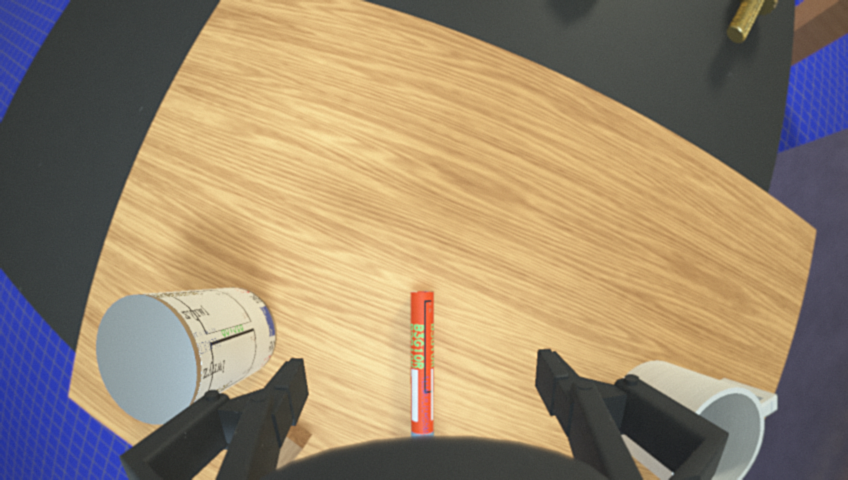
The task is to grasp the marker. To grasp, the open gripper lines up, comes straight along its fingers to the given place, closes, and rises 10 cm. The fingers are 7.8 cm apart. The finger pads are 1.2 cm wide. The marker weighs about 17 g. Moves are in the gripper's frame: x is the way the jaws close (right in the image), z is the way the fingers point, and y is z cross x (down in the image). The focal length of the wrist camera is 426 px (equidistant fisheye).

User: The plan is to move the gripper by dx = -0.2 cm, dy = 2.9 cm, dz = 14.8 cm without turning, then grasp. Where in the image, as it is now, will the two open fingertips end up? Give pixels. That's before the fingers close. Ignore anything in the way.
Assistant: (358, 310) and (472, 306)

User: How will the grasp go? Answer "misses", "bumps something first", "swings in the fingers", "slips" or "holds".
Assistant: holds

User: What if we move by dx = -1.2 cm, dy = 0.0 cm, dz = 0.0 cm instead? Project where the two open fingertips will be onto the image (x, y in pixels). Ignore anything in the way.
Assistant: (273, 375) and (500, 371)

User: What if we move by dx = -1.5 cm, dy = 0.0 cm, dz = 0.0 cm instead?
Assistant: (264, 375) and (491, 371)

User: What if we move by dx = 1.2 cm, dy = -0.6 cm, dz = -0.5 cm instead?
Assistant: (335, 368) and (574, 356)

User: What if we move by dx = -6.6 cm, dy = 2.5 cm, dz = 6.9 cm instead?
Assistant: (225, 351) and (366, 353)
